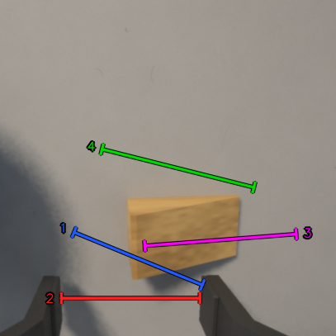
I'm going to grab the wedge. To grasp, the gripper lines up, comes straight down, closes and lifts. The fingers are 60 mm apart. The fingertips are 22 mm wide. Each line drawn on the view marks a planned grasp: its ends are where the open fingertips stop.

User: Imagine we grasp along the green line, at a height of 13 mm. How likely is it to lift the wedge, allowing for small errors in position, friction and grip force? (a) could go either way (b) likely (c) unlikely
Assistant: c
